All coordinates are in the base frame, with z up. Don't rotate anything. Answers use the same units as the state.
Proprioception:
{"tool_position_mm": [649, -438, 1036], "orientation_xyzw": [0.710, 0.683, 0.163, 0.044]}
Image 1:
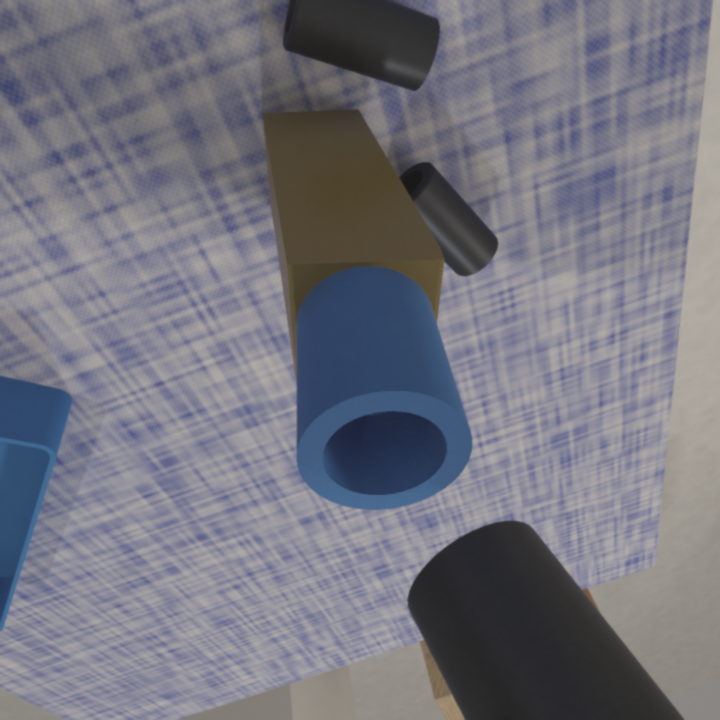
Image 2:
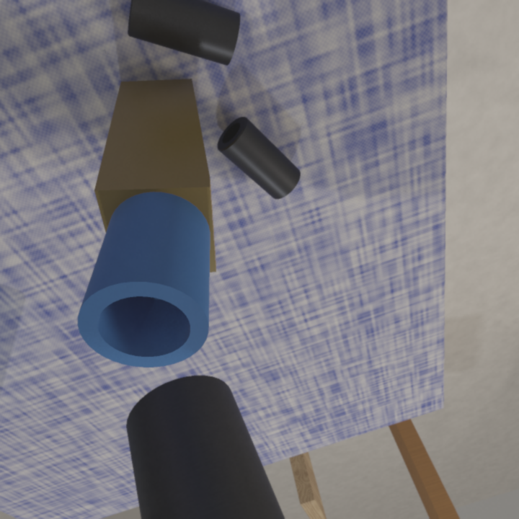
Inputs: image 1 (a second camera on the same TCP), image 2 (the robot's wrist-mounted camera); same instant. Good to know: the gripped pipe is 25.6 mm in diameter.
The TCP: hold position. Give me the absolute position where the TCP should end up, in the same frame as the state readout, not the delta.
[649, -438, 1036]
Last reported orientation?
[0.710, 0.683, 0.163, 0.044]
